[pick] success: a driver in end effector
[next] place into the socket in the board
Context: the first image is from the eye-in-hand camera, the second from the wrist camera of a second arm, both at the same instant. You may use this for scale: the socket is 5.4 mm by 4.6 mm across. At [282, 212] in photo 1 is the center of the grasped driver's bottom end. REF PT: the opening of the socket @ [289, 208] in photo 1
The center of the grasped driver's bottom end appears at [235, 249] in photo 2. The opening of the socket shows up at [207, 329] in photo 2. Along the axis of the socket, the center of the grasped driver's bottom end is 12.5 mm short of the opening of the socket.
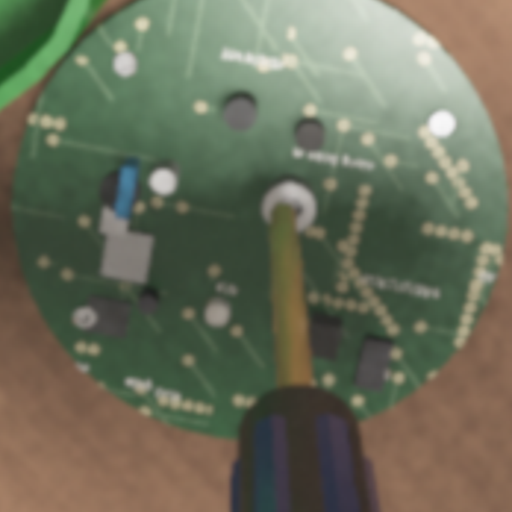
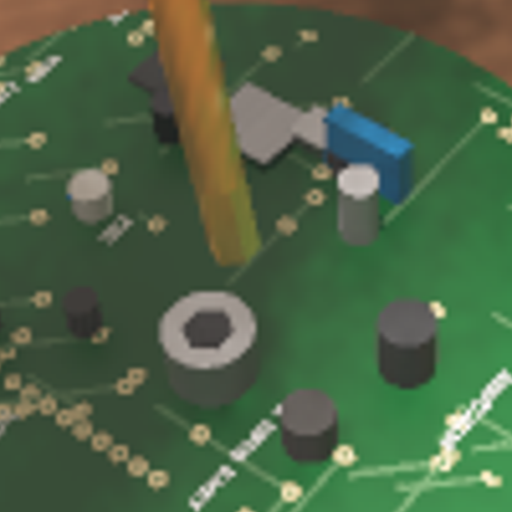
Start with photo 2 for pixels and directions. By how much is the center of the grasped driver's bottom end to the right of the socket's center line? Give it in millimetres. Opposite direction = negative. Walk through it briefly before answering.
Tip at [235, 249], socket at [207, 329]
Gap along the axis ≈ 12.5 mm
Pushed straight in, it lands at [244, 332]
Its miss has a component of 36.0 px to the right
Scale that way ≈ 10.46 px/mm
Offset = 36.0 / 10.46 = 3.4 mm
Answer: 3.4
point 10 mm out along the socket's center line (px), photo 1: [288, 227]
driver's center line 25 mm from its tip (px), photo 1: [287, 277]
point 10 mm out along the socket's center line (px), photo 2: [198, 263]
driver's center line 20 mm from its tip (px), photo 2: [199, 95]
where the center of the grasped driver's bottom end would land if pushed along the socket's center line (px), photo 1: [282, 190]

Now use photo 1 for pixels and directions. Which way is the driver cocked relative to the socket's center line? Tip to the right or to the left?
left

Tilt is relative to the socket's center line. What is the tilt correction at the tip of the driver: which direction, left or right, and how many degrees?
Right, 2°

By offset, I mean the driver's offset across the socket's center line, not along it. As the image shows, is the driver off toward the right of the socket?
No
